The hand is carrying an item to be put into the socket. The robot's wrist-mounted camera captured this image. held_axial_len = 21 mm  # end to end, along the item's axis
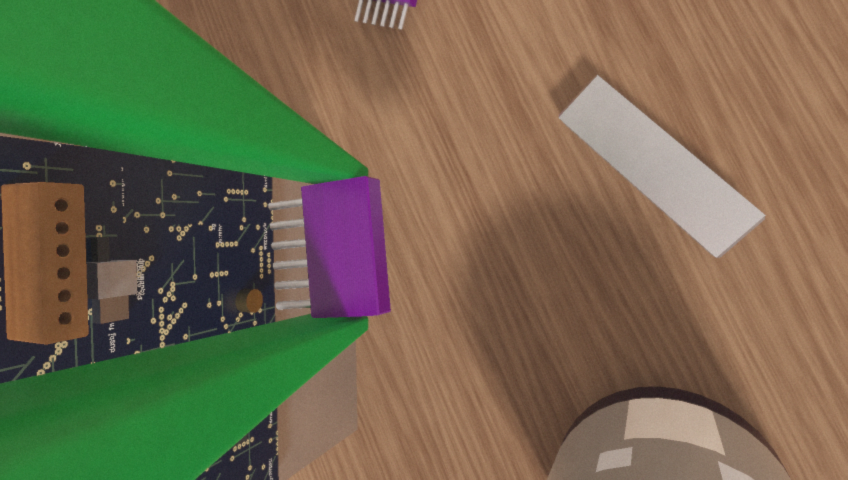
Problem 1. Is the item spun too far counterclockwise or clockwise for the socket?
Clockwise
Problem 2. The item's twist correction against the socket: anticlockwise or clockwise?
The twist correction is anticlockwise.
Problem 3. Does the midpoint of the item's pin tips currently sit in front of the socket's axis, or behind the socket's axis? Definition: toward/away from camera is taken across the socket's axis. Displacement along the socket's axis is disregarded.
behind
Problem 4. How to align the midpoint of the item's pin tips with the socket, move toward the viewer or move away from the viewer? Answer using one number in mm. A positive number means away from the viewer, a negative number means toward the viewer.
-22
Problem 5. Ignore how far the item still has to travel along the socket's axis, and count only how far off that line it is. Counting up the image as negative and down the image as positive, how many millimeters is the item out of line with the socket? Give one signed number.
-2 mm
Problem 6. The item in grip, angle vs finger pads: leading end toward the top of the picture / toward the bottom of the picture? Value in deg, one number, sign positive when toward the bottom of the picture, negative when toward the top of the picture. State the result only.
6
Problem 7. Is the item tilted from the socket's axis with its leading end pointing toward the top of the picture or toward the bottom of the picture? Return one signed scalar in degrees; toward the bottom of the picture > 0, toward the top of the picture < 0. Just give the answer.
6
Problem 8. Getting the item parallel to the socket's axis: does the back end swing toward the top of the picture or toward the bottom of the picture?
down
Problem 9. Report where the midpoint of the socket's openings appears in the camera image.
(64, 262)
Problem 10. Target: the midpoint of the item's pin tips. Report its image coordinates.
(274, 255)
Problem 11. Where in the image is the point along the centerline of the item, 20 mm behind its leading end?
(373, 245)
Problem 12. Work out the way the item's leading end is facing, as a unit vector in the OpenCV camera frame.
[-0.91, 0.10, 0.40]
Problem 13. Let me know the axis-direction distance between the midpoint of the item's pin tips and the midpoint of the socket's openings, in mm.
22 mm
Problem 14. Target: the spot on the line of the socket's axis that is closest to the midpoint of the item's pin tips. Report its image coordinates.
(166, 265)
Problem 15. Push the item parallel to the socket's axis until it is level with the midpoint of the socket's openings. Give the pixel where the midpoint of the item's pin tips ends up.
(184, 254)
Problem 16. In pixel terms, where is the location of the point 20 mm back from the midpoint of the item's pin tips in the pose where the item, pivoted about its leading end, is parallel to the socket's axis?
(374, 257)
